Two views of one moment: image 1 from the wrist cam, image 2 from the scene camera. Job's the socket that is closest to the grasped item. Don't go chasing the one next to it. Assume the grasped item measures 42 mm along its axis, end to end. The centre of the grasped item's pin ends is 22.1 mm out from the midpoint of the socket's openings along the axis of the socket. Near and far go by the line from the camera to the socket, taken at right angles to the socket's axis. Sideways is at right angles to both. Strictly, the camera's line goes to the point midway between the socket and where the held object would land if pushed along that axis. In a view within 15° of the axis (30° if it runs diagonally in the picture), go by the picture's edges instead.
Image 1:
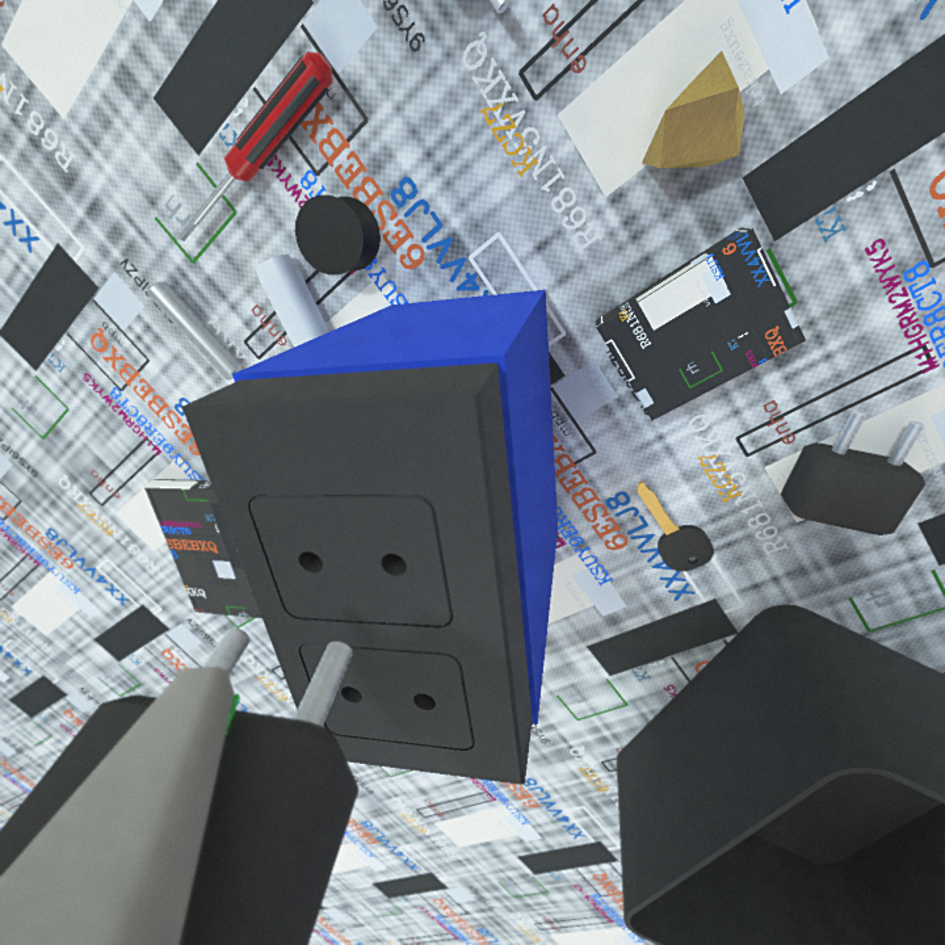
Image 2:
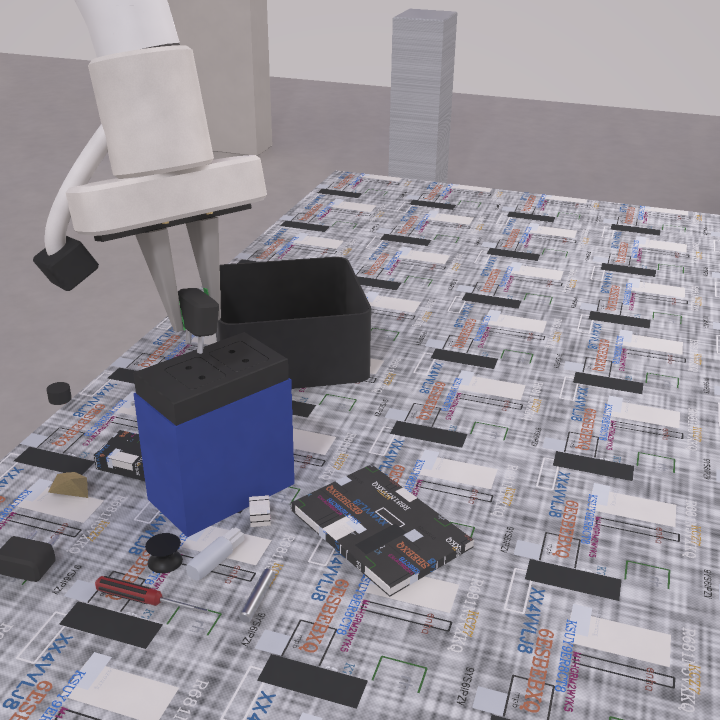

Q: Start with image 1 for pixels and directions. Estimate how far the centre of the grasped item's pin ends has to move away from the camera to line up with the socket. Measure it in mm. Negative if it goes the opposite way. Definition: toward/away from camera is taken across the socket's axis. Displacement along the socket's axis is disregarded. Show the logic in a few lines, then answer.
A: Image 1: tip at (289, 640), socket at (351, 563)
Image 2: tip at (194, 347), socket at (195, 372)
Let g be the gap along the axis, d the offset away from image 1's camera, and s the offset to the right in image 1
s ≈ -1.2 mm
In image 1 it looks 16.2 mm out along the axis: 0.7 g + 0.71 d + 0.01 s = 16.2
In image 2 it looks 0.8 mm across the axis (right is positive): 0.98 d + 0.19 s = 0.8
Solving: g = 22.1 mm, d = 1.0 mm
So: -1.0

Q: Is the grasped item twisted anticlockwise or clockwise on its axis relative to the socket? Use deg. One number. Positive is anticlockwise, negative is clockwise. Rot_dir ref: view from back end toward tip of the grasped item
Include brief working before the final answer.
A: Across its tip, its midline runs from (229, 633) to (353, 648)
Matched to the socket, that would run from (231, 636) to (351, 644)
So it's rolled about 5° clockwise
So: -5

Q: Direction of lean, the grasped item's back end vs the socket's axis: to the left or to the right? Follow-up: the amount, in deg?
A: Right, 7°

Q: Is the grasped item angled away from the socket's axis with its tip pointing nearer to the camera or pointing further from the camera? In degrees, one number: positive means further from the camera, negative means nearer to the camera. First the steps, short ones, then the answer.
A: If it were straight, the grasped item would be seen about 54° from end-on
It's seen about 62° from end-on
Its back end leans 62 - 54 = 8° further from the camera, so its tip points nearer to the camera
So: -8
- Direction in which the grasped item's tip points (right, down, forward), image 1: [0.18, -0.59, 0.79]
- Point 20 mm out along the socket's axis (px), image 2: (193, 349)
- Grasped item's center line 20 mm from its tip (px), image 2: (195, 323)
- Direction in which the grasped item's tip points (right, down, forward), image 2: [-0.14, 0.91, 0.39]
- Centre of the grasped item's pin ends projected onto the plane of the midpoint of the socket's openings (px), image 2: (196, 373)
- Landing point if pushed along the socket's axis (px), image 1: (344, 563)
